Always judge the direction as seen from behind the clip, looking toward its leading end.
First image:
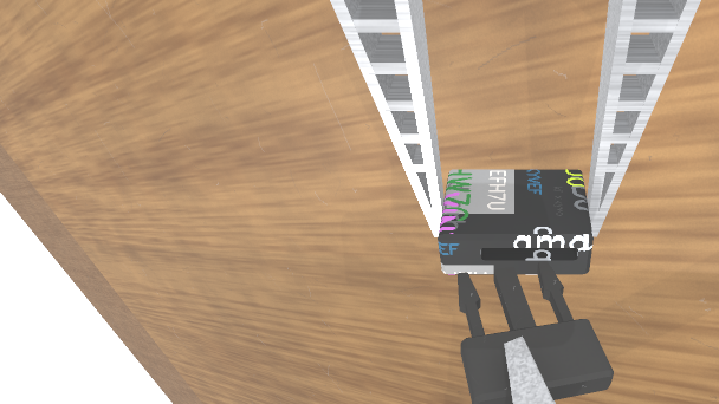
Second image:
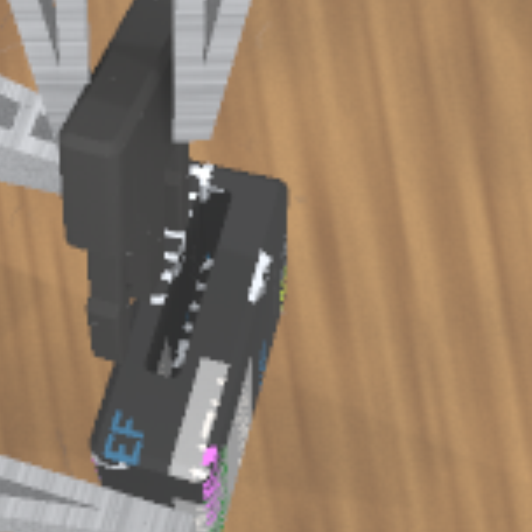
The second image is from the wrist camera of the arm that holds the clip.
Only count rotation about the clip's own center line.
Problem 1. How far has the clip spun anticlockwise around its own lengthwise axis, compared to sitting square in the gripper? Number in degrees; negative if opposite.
-21
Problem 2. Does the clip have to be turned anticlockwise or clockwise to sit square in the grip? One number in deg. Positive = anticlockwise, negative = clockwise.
21
